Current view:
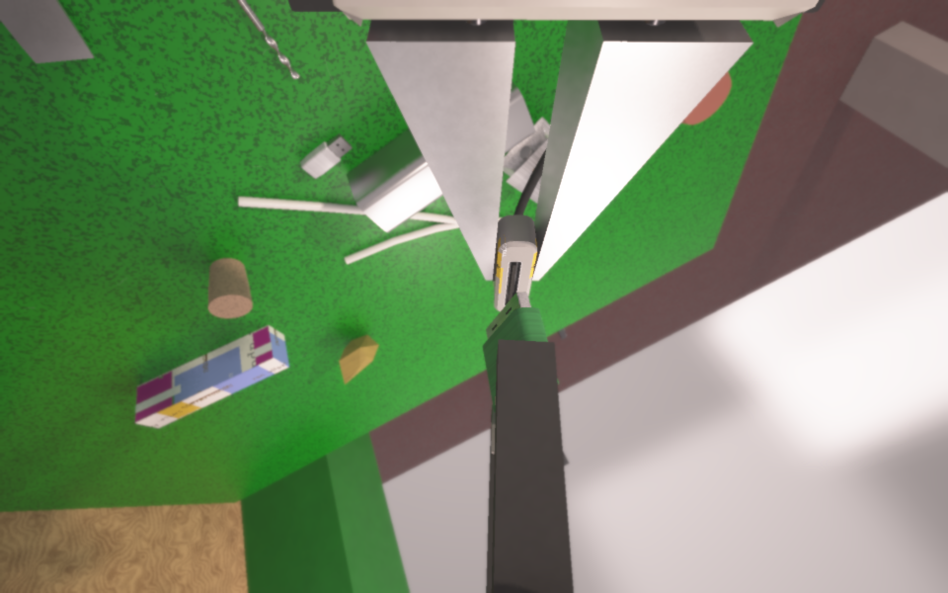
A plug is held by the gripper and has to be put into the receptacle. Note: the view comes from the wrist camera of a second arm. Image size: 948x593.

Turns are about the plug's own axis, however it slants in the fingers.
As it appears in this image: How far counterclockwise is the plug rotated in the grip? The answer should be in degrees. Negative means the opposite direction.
-19

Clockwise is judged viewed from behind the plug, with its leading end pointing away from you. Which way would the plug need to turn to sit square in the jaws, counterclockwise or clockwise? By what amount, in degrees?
19 degrees counterclockwise

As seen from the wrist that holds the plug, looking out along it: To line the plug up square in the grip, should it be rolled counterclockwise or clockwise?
counterclockwise

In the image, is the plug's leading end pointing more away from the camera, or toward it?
away
